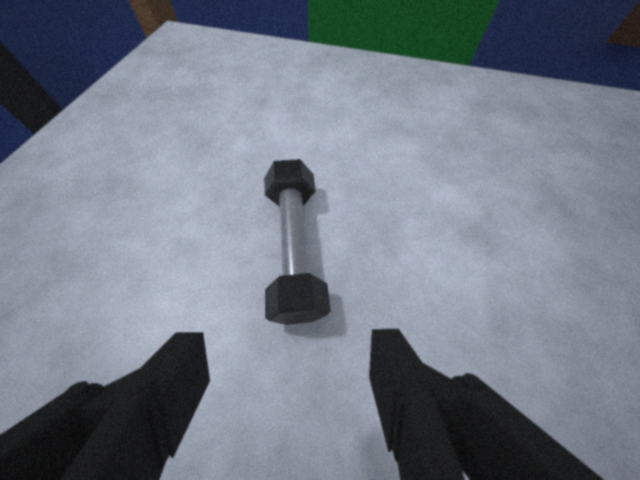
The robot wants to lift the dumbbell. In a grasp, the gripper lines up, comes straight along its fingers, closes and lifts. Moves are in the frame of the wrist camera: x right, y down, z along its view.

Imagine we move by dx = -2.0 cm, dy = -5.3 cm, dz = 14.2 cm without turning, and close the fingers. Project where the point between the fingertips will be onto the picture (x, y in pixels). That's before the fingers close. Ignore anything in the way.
(285, 230)

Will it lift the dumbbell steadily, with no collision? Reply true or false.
false
